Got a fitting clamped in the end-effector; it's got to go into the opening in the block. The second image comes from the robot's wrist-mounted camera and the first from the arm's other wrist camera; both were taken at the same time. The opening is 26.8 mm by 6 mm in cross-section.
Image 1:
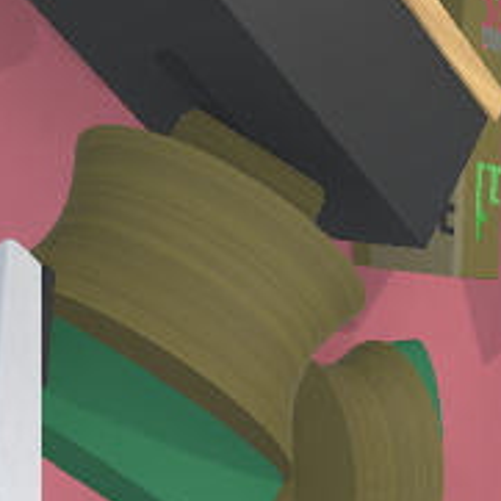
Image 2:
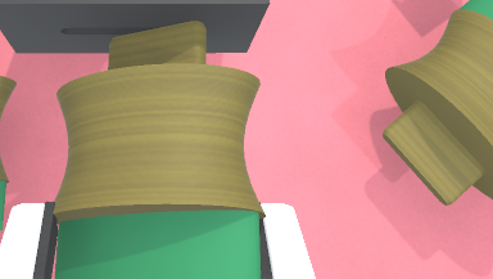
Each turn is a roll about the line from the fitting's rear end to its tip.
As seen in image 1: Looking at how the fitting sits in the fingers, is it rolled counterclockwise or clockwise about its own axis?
counterclockwise
